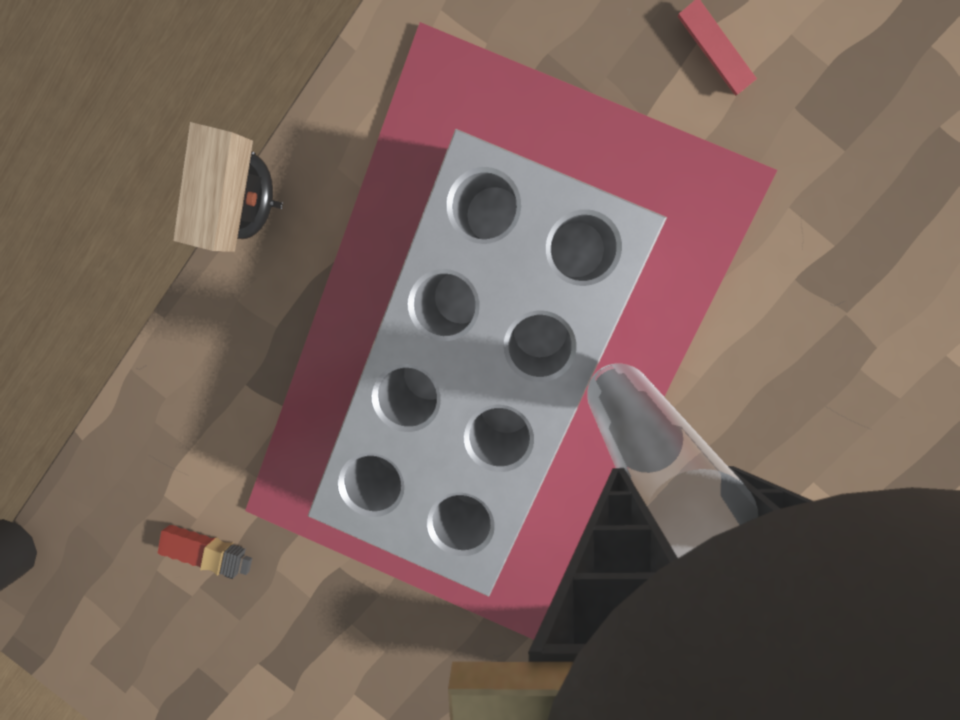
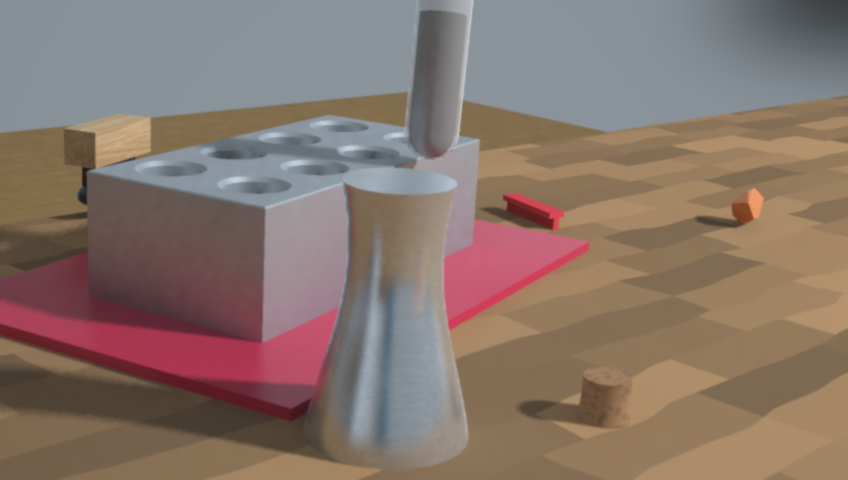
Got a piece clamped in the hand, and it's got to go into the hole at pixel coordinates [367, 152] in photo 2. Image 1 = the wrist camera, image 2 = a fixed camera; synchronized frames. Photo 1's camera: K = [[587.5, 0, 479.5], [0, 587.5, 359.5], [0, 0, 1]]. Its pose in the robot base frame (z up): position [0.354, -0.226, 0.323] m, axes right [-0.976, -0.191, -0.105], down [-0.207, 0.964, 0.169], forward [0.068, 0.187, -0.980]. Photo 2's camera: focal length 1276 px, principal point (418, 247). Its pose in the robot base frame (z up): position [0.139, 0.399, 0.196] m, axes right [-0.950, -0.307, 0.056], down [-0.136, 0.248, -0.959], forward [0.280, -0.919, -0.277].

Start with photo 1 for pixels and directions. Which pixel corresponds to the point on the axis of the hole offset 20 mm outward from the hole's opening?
(539, 353)
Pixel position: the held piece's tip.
(613, 386)
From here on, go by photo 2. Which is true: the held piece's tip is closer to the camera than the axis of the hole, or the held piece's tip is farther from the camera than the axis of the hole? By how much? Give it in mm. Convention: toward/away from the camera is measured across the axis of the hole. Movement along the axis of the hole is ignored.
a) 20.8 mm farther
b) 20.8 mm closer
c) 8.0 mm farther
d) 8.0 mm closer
b
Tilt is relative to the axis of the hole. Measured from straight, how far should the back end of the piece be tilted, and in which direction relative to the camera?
2.4°, away from the camera
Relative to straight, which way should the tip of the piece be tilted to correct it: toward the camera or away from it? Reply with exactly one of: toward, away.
toward
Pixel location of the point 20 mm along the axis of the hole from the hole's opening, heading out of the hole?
(369, 112)
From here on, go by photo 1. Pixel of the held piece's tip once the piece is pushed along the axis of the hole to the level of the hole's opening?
(613, 385)
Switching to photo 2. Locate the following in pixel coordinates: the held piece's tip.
(429, 158)
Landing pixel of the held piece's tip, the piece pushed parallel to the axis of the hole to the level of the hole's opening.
(428, 164)
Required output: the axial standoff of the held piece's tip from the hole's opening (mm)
2.7 mm
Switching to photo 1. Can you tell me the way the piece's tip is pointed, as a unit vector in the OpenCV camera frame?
[0.06, -0.21, 0.98]
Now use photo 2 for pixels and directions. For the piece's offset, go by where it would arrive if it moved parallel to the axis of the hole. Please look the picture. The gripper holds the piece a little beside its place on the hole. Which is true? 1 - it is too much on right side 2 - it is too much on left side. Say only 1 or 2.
1
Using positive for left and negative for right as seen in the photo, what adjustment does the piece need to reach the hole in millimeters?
+30.3 mm
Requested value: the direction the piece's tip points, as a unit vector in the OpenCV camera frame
[-0.09, 0.94, 0.32]
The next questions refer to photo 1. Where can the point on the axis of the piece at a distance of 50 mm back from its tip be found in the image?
(636, 422)
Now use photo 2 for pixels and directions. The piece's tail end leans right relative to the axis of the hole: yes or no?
yes
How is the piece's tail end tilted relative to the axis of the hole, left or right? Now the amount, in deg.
right, 2.2 degrees
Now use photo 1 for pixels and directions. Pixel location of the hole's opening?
(539, 346)
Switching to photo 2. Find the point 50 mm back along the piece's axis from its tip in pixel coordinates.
(439, 55)
